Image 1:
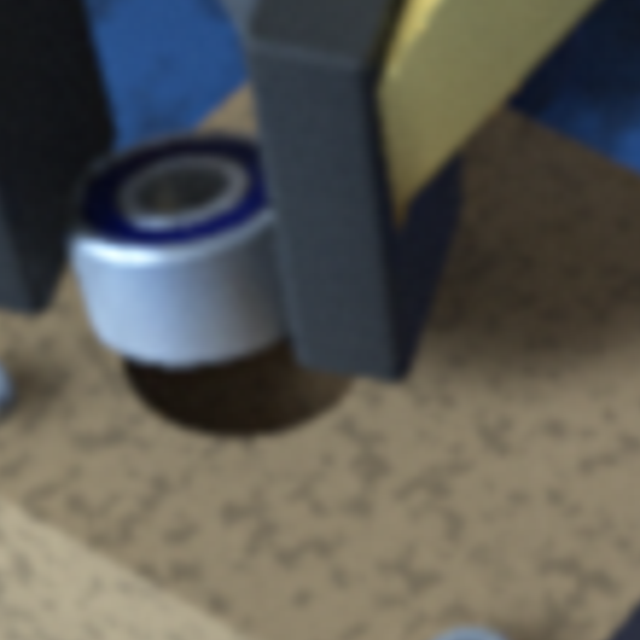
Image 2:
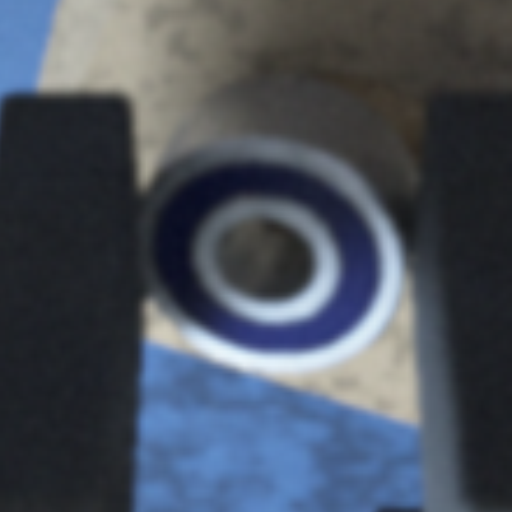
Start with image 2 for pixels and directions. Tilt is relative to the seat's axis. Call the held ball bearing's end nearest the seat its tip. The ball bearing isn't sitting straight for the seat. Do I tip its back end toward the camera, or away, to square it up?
Away
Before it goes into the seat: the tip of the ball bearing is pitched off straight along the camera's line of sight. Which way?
Away from the lens
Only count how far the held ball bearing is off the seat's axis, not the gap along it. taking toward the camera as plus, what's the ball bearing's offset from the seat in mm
+1.4 mm
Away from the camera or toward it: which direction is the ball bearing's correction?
Away from the camera.
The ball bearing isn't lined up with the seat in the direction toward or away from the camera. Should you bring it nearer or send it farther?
Farther
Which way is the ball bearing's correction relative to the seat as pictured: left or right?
Right
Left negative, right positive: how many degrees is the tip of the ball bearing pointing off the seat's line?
7.8°
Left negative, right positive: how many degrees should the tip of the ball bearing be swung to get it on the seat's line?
-7.8°
